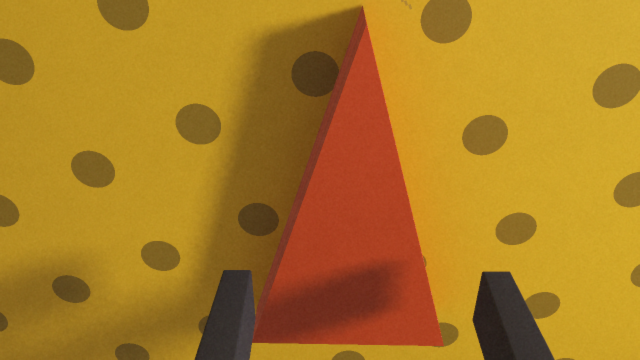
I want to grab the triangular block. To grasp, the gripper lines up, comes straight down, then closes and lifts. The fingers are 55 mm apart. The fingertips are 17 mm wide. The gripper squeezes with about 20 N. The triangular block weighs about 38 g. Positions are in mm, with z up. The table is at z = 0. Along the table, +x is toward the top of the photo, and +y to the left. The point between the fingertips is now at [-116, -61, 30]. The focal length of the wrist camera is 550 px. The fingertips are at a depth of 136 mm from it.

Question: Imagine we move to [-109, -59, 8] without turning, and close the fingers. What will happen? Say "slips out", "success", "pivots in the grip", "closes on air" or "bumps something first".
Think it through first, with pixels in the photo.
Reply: Open fingertips: [253, 221] and [455, 222]
Their height above the table: 8 mm
Way in: clear.
The fingers overlap it by 7 mm from their tips.
Width at the pads: 37 mm
Once gripped, the pads press on it about 15° from head-on.
Weight: about 38 g
Center of mass: [351, 244], 8 mm horizontally from the middle of where it's gripped
The pads can hold that.
Answer: success

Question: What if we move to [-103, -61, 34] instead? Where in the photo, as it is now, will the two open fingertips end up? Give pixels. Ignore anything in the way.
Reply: [247, 270] and [490, 271]

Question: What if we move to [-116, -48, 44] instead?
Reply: [189, 341] and [434, 343]

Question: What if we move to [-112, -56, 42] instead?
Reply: [227, 324] and [473, 326]
